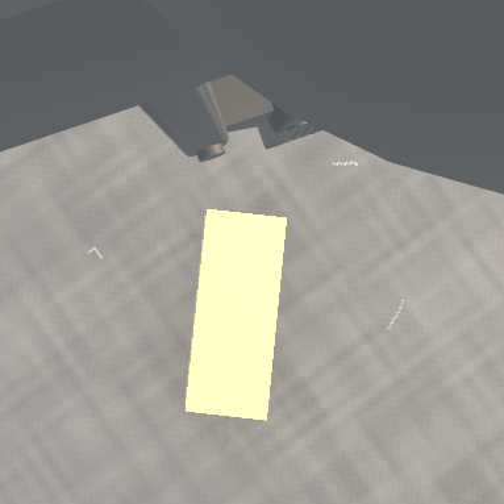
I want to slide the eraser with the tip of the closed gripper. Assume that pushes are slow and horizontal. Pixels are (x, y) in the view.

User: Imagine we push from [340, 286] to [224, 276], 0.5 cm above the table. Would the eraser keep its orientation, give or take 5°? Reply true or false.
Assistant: false
